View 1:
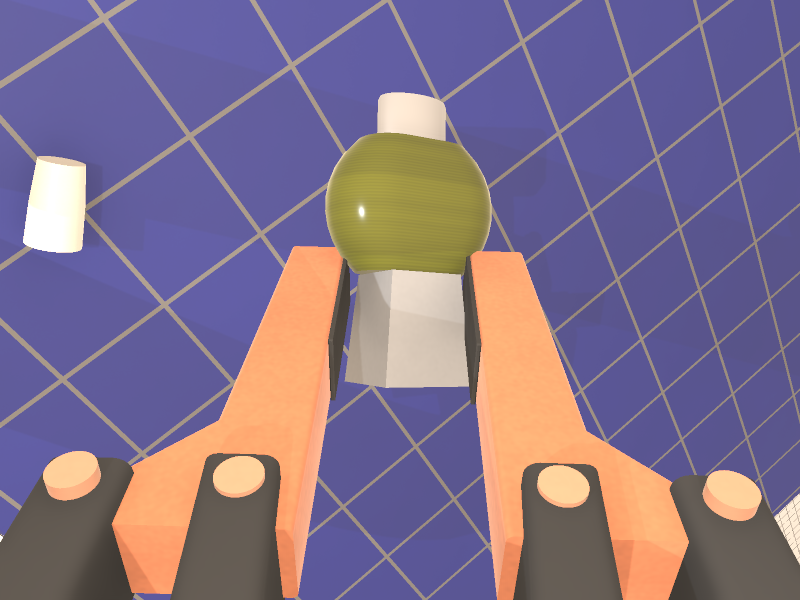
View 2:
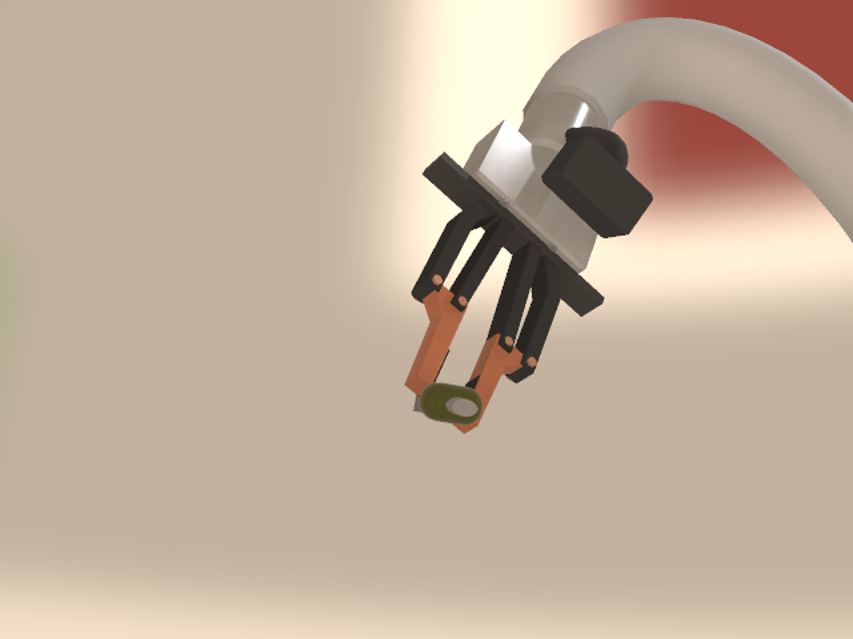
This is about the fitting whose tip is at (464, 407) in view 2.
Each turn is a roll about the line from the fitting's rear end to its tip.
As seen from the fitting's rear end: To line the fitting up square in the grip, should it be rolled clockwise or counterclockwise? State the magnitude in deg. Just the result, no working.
29° counterclockwise
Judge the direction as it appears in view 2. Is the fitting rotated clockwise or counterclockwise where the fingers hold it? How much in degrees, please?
29° counterclockwise
